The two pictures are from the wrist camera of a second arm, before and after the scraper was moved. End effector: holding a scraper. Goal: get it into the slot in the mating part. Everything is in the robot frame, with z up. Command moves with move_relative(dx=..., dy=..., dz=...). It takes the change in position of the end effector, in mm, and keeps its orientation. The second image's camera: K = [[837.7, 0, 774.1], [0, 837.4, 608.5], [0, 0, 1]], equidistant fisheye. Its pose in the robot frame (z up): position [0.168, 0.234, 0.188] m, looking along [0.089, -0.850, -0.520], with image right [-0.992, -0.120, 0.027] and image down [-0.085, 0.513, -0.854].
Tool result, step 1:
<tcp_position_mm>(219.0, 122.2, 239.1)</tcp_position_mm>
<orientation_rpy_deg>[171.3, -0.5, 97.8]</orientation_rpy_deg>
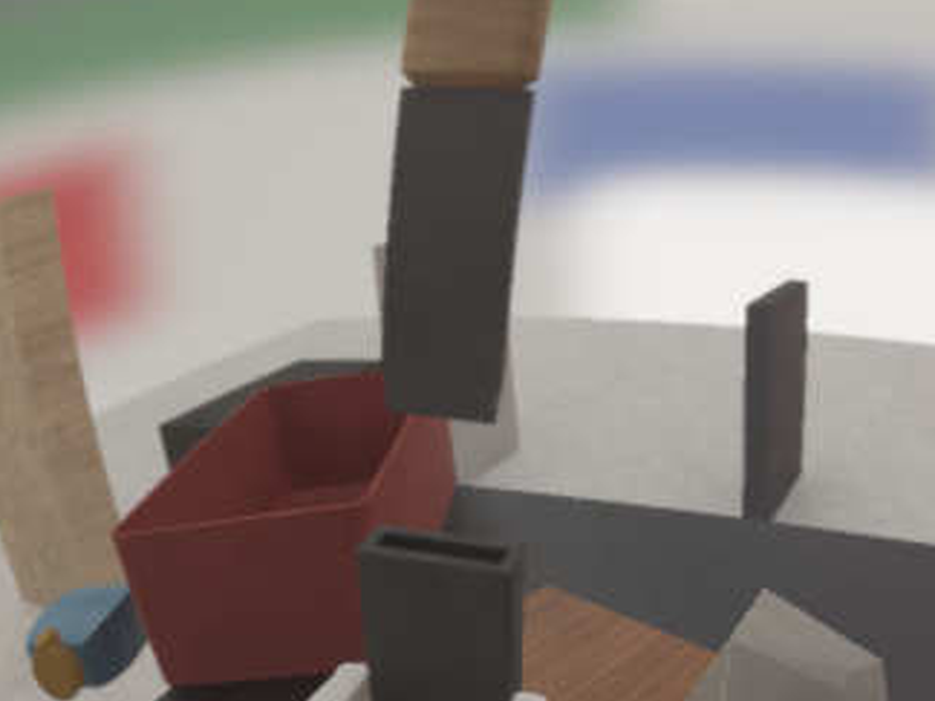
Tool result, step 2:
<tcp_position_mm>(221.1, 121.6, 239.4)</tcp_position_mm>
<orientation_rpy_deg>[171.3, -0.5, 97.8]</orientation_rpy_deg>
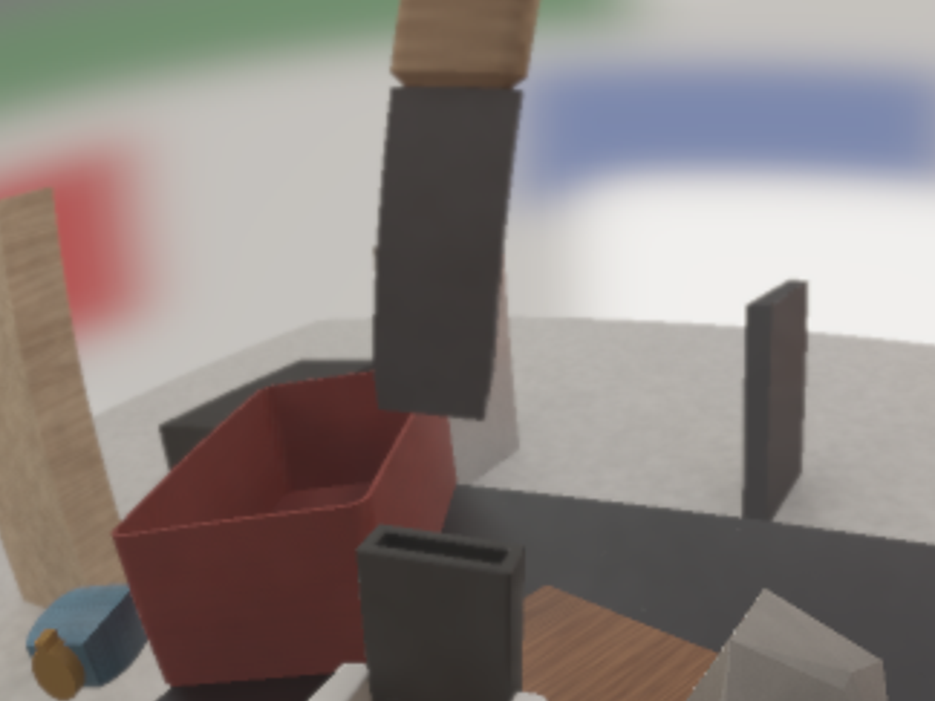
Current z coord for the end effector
239.4 mm
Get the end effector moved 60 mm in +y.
move_relative(dx=0.0, dy=60.0, dz=0.0)
